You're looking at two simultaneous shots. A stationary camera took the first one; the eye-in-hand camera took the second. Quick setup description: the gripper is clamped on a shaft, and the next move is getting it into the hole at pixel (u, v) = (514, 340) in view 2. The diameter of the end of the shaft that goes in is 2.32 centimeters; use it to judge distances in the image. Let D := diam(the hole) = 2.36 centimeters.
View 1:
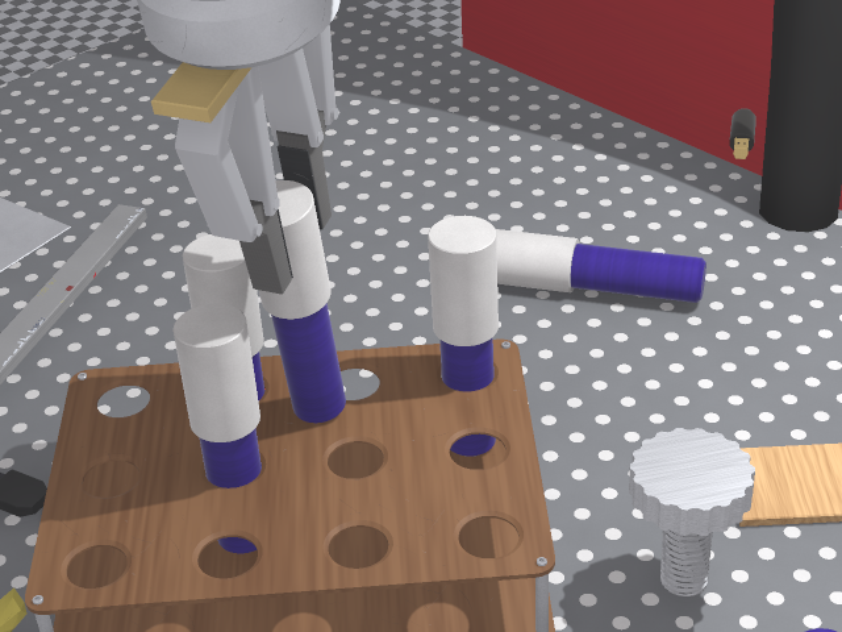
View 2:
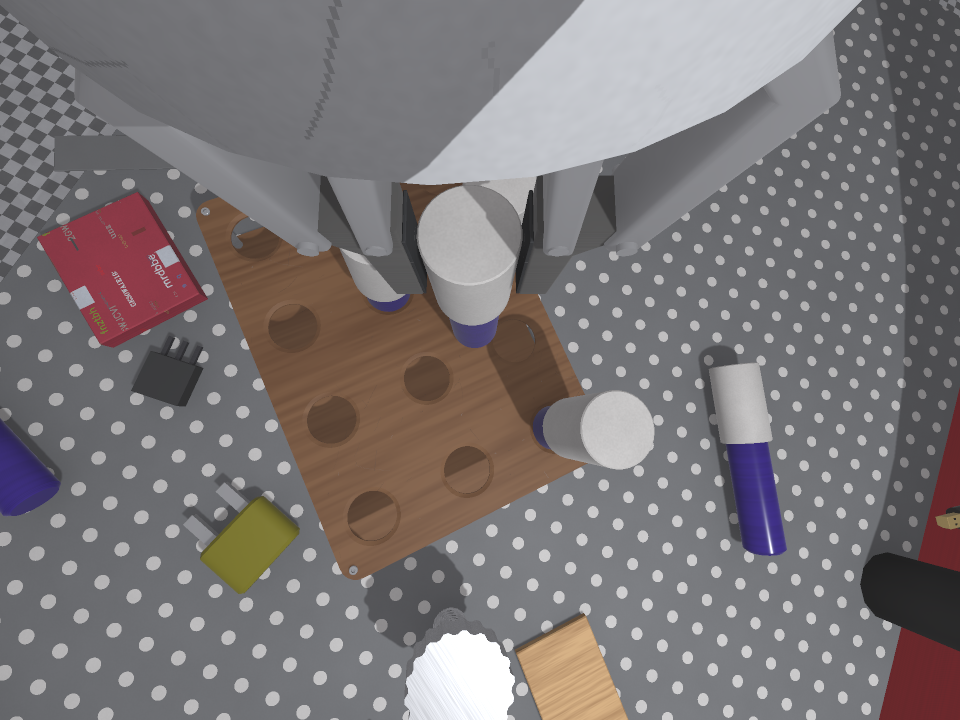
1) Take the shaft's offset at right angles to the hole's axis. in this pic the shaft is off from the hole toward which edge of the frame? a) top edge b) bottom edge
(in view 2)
a
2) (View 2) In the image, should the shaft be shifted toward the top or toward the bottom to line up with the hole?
Toward the bottom
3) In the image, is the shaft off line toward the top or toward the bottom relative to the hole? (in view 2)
Toward the top
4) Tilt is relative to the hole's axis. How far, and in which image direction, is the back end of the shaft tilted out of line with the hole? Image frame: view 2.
8° to the left
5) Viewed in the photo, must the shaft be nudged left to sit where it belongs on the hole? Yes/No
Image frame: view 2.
No
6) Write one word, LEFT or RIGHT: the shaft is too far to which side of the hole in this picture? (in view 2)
LEFT
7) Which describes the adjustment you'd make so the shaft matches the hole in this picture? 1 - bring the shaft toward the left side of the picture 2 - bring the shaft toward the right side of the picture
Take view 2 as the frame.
2
